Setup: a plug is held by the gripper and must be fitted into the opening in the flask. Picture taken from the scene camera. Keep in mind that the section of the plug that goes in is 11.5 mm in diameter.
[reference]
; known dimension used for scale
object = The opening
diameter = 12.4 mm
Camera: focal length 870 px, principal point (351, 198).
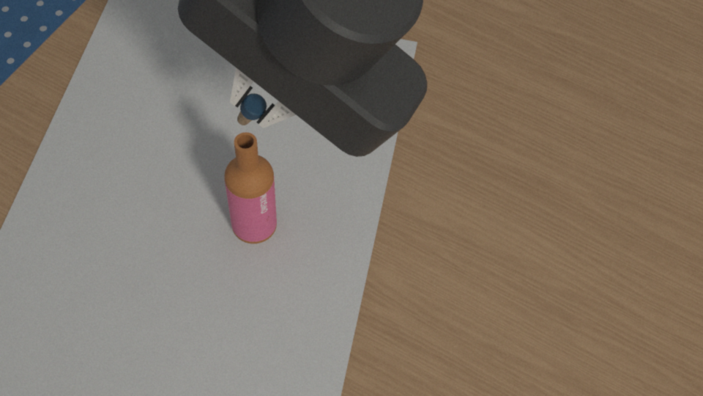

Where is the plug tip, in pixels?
(243, 119)
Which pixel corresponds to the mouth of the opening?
(245, 141)
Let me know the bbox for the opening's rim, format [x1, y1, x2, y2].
[237, 134, 253, 148]
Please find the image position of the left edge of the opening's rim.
(237, 142)
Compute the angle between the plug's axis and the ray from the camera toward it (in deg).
28°
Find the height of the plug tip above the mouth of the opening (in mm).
27.9 mm
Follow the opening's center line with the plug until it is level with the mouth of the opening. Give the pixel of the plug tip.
(245, 141)
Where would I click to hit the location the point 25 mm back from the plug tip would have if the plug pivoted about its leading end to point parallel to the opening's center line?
(240, 98)
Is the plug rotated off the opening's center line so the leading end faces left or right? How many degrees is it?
left, 19°
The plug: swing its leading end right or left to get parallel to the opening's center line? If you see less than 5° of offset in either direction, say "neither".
right
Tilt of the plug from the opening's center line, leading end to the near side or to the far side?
far side
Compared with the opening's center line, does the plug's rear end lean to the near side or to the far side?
near side
